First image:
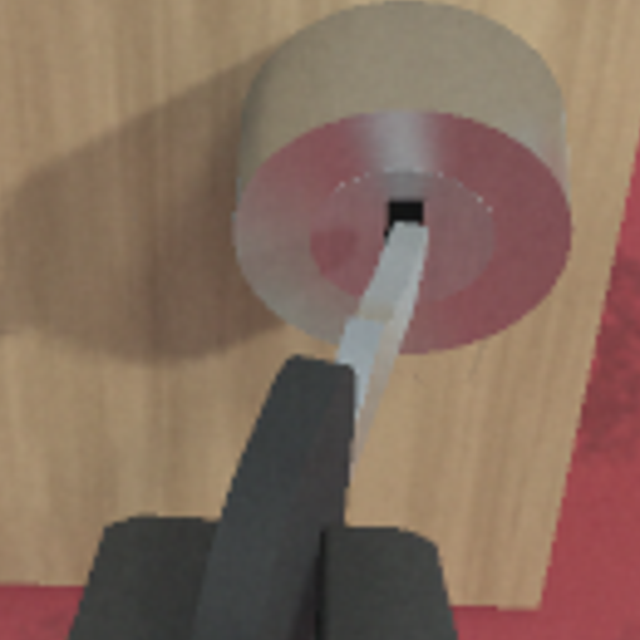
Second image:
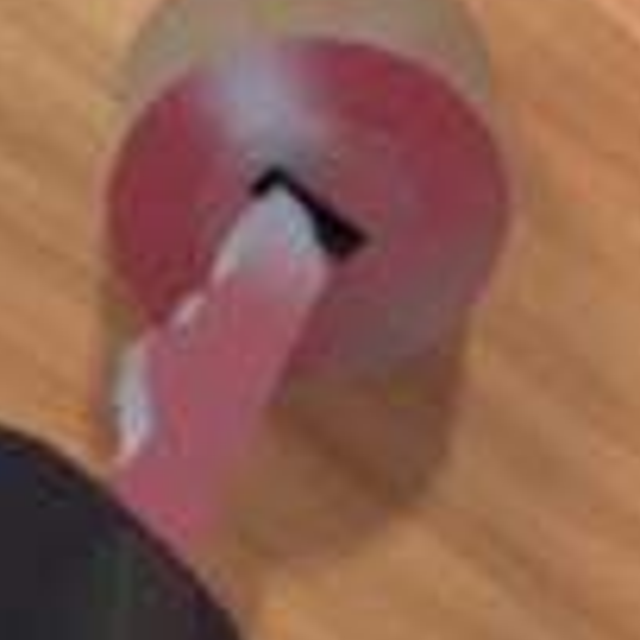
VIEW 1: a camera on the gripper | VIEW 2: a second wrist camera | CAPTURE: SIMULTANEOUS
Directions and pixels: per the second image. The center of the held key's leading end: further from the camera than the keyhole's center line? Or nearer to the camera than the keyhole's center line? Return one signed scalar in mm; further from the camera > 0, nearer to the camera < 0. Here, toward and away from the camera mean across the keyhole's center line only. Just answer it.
-2.2
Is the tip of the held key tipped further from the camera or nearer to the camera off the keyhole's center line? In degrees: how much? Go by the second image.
1° nearer
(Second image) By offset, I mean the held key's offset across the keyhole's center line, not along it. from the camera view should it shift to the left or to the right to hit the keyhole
to the right
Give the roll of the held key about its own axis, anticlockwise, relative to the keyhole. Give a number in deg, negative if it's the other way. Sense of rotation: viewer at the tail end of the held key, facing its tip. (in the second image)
0
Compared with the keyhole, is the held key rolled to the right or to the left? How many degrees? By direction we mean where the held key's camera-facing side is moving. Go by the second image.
0°
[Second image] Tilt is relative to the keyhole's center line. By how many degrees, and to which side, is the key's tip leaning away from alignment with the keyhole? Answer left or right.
17 degrees, right
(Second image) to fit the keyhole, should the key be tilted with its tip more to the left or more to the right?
left
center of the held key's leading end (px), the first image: (410,238)
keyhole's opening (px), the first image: (402,239)
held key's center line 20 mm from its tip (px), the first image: (352,392)
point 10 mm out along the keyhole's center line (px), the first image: (401,335)
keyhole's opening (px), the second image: (308,213)
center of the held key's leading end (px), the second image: (279,209)
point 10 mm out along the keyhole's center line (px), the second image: (309,312)
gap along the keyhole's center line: 2.7 mm
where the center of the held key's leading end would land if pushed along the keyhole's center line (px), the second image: (280,183)
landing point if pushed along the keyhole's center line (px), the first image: (410,212)
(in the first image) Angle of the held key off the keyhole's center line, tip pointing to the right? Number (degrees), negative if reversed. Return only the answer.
11
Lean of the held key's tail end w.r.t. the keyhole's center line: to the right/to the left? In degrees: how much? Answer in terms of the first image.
11° left
